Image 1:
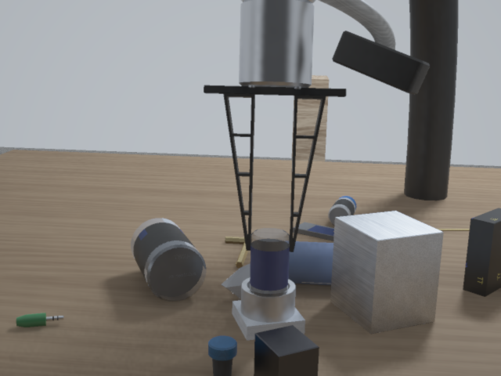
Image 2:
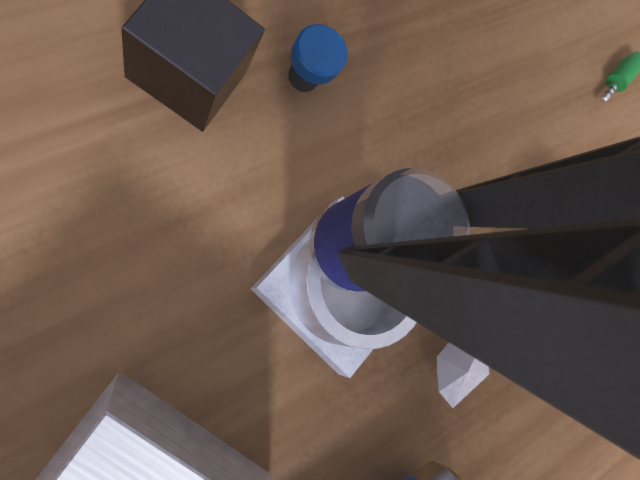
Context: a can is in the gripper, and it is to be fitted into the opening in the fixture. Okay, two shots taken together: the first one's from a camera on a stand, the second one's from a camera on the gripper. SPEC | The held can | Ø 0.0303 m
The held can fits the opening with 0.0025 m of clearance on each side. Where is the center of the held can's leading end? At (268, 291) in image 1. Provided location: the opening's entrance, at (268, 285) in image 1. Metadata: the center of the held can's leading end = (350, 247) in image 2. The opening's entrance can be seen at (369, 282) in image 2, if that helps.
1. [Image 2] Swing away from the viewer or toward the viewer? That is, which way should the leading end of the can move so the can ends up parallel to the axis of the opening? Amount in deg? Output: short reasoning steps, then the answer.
Leading end at (350, 247)
30 mm back along its center line: (389, 235)
If it were straight, that would be at (389, 235)
The difference has a component of 0.0 px toward the viewer
At about 3.17 px/mm, that's 0.0 / 3.17 = 0.0 mm
Its back end leans asin(0.0 / 30) = 0° that way
Answer: 0°

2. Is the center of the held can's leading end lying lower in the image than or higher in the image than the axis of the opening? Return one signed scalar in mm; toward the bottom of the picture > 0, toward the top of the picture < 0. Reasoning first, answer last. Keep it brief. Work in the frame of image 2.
Leading end at (350, 247), opening at (369, 282)
Gap along the axis ≈ 0.1 mm
Pushed straight in, it lands at (350, 247)
Its miss has a component of 38.5 px toward the top of the picture
Scale that way ≈ 2.97 px/mm
Offset = 38.5 / 2.97 = 13.0 mm
Answer: -13.0

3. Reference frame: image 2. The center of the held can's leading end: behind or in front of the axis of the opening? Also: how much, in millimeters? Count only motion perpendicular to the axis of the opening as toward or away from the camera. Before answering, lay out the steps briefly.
Image 2: leading end at (350, 247), opening at (369, 282)
Image 1: leading end at (268, 291), opening at (268, 285)
Let g be the gap along the axis, d the offset away from image 2's camera, and s the offset downward in image 2
s ≈ -13.0 mm
In image 2 it looks -4.9 mm out along the axis: 0.4 g + 0.91 d + 0.08 s = -4.9
In image 1 it looks -5.2 mm out along the axis: 0.92 g + 0.11 d + 0.37 s = -5.2
Solving: g = 0.1 mm, d = -4.3 mm
Answer: in front, 4.3 mm
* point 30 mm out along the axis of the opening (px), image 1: (269, 250)
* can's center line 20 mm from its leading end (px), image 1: (269, 268)
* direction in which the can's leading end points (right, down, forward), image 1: [-0.02, 0.97, 0.24]
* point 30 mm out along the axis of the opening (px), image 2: (412, 276)
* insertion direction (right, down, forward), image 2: [-0.31, 0.13, 0.94]
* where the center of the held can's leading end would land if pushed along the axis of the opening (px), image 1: (268, 291)
